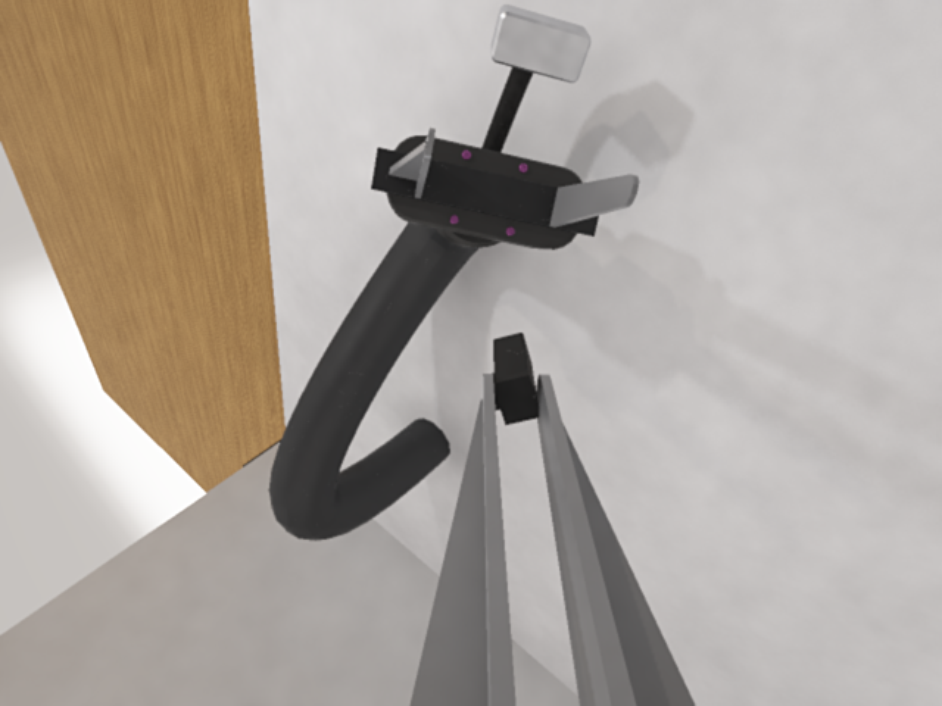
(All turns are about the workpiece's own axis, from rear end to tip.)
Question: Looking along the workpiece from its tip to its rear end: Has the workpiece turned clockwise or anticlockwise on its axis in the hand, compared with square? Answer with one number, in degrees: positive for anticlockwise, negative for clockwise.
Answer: -18
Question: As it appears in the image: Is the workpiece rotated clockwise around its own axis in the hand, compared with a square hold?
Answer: no
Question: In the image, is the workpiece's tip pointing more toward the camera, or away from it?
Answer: away
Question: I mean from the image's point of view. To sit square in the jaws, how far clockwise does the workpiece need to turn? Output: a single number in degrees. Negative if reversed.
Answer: +18
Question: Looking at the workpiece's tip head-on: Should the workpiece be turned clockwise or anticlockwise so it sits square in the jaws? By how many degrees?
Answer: anticlockwise, 18°
